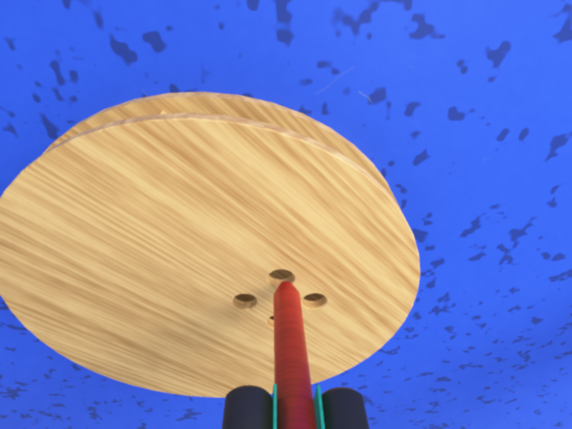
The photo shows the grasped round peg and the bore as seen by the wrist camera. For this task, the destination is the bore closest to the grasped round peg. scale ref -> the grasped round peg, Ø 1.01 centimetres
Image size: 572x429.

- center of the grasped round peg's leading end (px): (286, 287)
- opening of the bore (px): (280, 279)
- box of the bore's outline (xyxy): [267, 270, 293, 287]
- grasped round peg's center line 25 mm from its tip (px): (289, 332)
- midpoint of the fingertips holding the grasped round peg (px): (294, 399)
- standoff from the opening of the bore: 2.9 mm
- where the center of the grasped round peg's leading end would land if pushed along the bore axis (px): (285, 281)
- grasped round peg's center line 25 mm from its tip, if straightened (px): (289, 346)
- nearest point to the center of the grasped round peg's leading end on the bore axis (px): (281, 284)
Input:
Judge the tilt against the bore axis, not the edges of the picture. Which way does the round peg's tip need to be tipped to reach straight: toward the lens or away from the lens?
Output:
Toward the lens, by 15.8°.
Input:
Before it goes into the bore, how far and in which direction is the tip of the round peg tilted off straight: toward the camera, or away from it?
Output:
15.8° away from the camera
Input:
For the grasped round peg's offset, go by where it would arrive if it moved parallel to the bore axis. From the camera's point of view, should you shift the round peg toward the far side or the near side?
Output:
The near side
